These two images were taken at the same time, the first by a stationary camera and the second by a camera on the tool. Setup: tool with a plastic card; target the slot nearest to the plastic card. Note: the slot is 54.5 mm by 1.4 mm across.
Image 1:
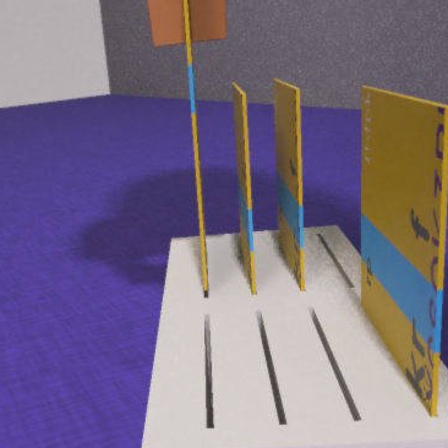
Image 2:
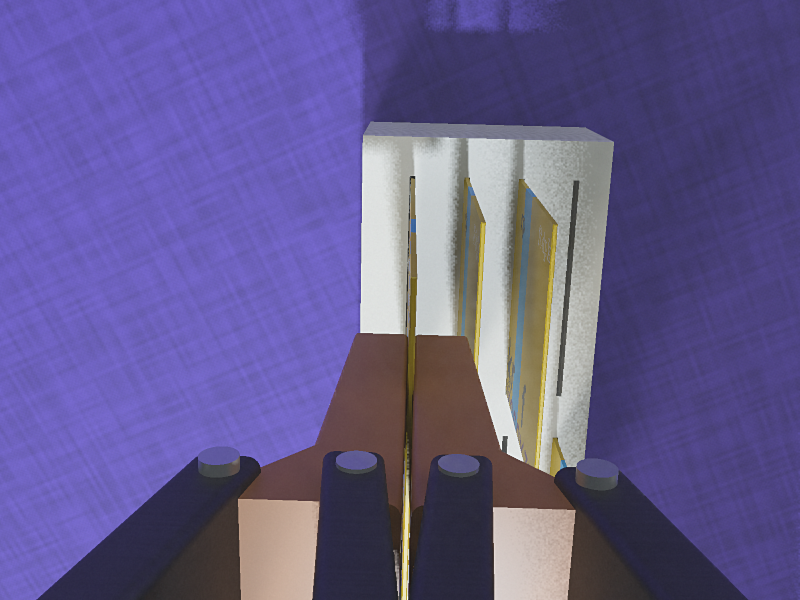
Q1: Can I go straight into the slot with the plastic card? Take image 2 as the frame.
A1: Yes. It's lined up and straight, so guide it straight in.
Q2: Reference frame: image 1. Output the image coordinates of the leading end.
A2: (205, 260)
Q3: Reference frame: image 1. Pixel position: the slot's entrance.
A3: (205, 267)
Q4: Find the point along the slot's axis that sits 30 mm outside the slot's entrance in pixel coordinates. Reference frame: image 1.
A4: (197, 169)
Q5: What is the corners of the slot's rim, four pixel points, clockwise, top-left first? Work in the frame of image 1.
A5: (202, 243), (206, 243), (208, 296), (203, 297)
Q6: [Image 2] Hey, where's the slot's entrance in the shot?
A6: (409, 287)
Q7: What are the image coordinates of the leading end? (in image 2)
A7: (409, 290)
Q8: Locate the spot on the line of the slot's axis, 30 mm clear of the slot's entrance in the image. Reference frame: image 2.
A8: (408, 326)
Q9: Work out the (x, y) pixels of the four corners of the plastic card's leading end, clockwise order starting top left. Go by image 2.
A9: (410, 184), (414, 184), (408, 388), (404, 388)
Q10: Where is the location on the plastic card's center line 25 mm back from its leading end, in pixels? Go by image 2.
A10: (409, 323)
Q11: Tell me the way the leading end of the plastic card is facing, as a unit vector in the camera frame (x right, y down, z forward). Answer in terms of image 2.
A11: [0.01, -0.29, 0.96]
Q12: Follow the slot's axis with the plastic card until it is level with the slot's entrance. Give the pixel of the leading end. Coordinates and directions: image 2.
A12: (409, 287)
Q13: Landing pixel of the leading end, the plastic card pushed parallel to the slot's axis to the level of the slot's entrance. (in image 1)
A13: (205, 266)
